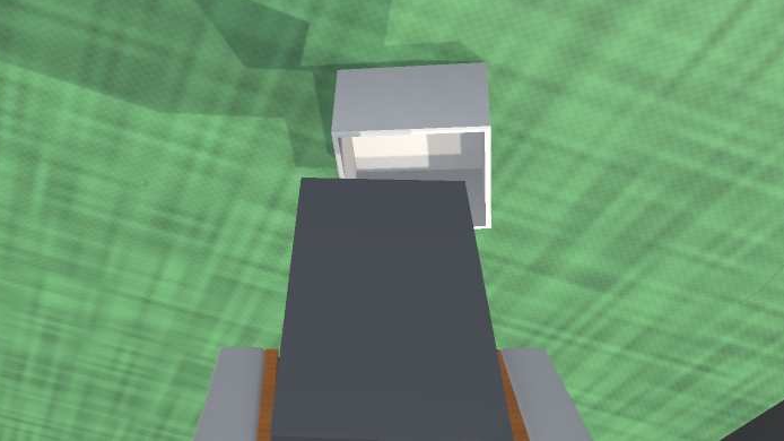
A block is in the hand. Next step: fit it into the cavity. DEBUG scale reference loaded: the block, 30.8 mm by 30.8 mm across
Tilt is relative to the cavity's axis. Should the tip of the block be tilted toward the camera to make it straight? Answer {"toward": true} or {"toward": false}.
{"toward": true}

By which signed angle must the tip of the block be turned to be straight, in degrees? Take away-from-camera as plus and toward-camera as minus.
-17°

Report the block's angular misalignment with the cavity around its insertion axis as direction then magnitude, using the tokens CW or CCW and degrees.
CW 7

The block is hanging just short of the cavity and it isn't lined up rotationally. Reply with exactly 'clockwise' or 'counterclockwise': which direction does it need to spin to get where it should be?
counterclockwise

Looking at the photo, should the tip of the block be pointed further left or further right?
It should be pointed further right.

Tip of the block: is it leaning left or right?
Left.

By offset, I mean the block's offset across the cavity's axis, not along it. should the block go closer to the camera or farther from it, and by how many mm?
farther from the camera, 14.0 mm

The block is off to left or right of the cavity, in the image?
Left
